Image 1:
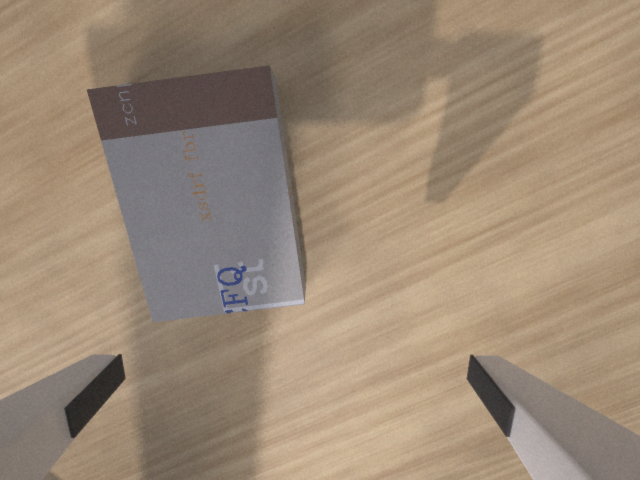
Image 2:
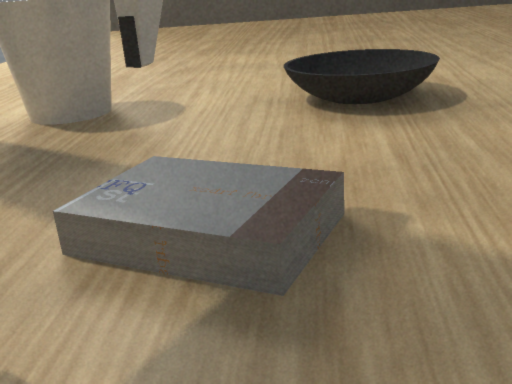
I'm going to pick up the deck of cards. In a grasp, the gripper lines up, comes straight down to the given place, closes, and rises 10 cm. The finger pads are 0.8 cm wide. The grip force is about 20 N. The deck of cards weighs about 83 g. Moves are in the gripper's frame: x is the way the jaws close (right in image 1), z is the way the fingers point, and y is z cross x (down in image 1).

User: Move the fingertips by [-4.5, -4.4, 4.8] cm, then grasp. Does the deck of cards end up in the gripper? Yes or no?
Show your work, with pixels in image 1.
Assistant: Open fingertips: [62, 189] and [310, 191]
Their height above the table: 1.3 cm
Way in: clear.
The fingers overlap it by 0.5 cm from their tips.
Width at the pads: 6.4 cm
Once gripped, the pads press on it about 10° from head-on.
Weight: about 83 g
Center of mass: [212, 203], 0.5 cm horizontally from the middle of where it's gripped
The pads can hold that.
Answer: Yes
